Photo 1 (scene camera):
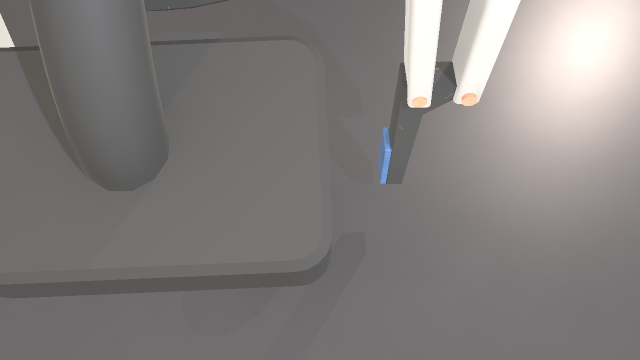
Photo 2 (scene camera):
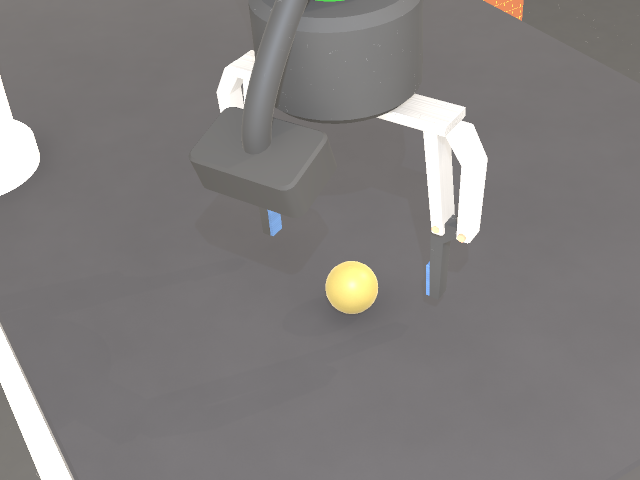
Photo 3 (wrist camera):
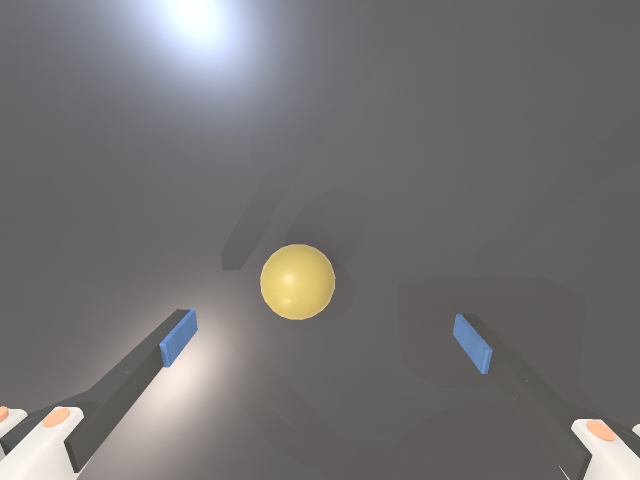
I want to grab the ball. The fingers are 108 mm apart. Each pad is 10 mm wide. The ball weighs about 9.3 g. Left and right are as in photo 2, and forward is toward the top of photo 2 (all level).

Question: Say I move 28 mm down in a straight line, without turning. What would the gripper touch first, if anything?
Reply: The table
